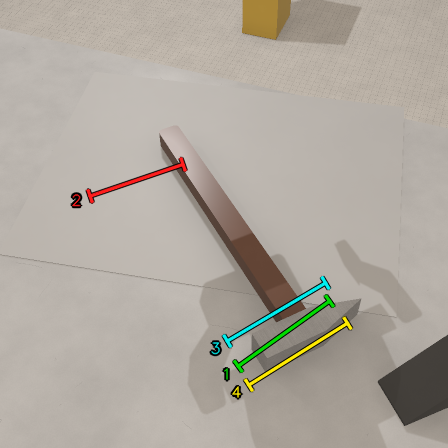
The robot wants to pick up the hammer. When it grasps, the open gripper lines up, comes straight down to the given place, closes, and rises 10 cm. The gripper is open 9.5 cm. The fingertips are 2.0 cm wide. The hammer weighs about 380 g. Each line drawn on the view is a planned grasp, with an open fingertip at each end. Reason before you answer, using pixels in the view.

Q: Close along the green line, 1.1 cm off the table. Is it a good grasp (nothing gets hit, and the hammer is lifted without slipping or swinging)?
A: Open fingertips: (238, 366) and (329, 301)
Way in: clear.
The fingers overlap it by 1.2 cm from their tips.
Width at the pads: 6.7 cm
Once gripped, the pads press on it about 15° from head-on.
Weight: about 380 g
Center of mass: (287, 313), 1.4 cm horizontally from the middle of where it's gripped
The pads can hold that.
Answer: Yes.
